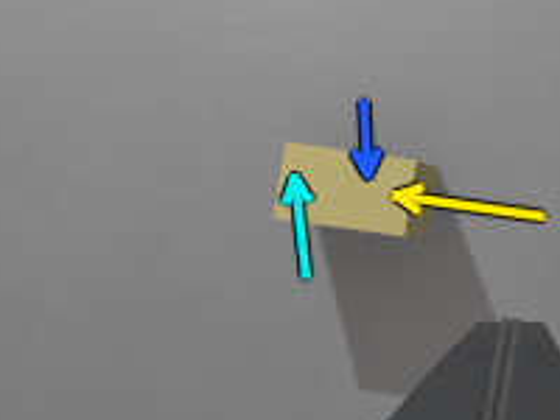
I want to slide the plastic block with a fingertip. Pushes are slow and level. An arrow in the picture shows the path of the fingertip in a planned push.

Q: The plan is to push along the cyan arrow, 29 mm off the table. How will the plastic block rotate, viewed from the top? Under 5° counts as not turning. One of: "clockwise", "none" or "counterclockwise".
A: clockwise
